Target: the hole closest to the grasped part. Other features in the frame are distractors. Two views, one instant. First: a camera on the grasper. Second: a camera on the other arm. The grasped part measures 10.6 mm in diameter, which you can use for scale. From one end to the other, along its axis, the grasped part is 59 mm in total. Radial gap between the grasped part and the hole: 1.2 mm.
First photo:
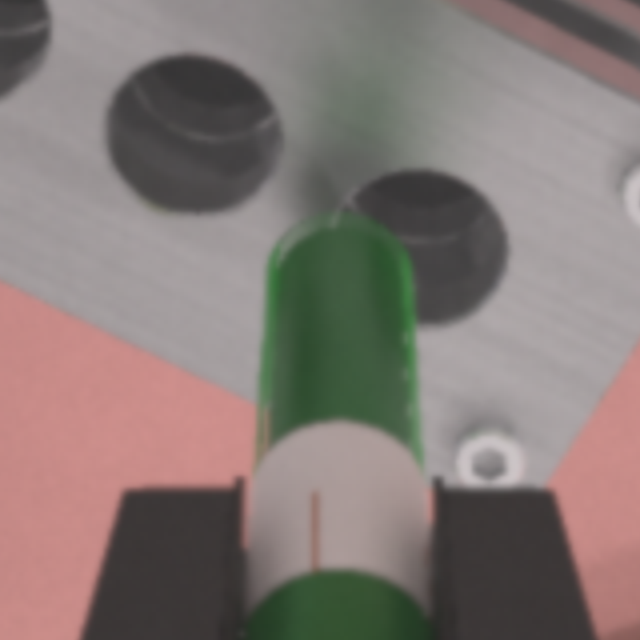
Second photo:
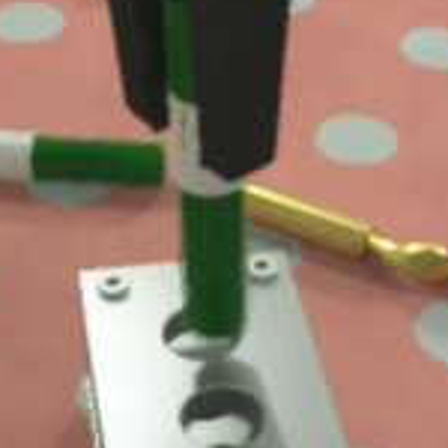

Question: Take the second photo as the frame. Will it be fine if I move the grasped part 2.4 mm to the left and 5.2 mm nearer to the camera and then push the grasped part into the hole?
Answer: No. That move goes the wrong way. Swing the grasped part's back end 3° nearer to the camera, pivoting on its tip. Shift the grasped part 2.4 mm to the left and 5.2 mm further from the camera. Then guide it straight in.
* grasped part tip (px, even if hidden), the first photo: [338, 272]
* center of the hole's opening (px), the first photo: [417, 250]
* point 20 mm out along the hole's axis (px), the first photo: [409, 386]
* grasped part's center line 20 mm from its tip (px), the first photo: [338, 417]
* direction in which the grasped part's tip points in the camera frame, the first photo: [0.00, -0.34, 0.94]
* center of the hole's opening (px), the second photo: [202, 332]
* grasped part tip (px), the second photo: [216, 326]
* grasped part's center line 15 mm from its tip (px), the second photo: [213, 252]
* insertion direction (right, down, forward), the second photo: [-0.06, 0.73, 0.68]
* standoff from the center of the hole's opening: 6.3 mm
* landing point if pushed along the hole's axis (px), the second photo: [216, 354]
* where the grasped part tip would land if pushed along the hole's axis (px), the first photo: [343, 233]
